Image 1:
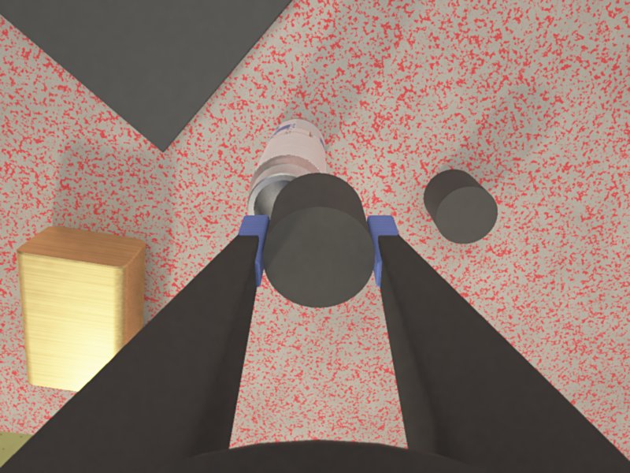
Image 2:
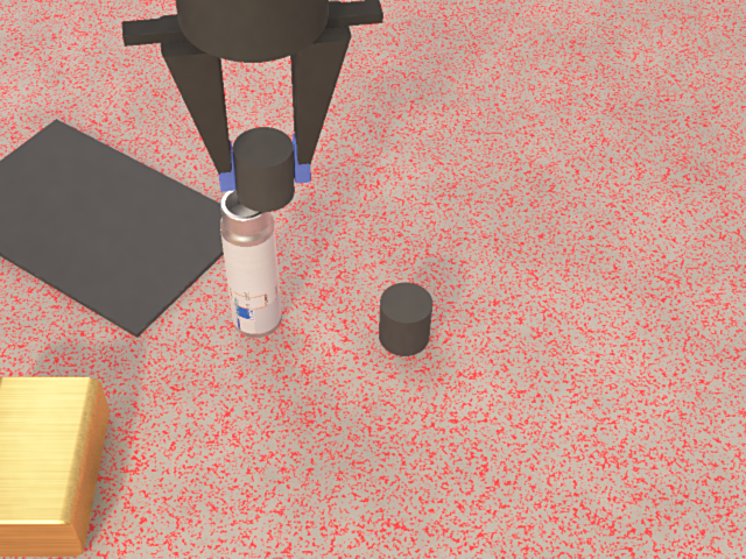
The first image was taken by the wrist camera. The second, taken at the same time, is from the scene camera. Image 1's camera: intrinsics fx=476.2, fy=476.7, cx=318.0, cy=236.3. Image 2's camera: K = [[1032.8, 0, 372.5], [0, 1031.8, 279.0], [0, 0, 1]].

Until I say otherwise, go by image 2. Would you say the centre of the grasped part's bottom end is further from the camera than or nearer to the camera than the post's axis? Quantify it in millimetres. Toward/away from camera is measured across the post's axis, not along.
further, 0.3 mm
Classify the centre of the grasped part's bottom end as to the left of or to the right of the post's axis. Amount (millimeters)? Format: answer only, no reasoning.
right, 11.2 mm
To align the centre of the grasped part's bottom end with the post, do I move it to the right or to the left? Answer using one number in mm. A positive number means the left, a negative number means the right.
+11.2
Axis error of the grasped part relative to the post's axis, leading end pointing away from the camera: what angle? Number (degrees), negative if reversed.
0
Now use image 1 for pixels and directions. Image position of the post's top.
[284, 210]
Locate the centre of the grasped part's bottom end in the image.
[317, 216]
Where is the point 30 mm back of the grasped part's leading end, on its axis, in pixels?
[318, 257]
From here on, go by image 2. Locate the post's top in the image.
[244, 202]
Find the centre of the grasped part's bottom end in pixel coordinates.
[265, 192]
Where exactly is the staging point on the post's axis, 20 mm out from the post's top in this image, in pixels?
[242, 174]
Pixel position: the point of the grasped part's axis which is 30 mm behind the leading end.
[263, 148]
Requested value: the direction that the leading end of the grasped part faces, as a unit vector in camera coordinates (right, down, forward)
[-0.03, 0.65, 0.76]
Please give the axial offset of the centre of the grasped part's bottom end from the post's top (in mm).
5.8 mm
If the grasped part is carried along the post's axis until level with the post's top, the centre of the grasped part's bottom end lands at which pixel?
[266, 199]
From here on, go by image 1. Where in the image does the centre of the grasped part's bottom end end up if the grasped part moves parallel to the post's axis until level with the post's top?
[318, 210]
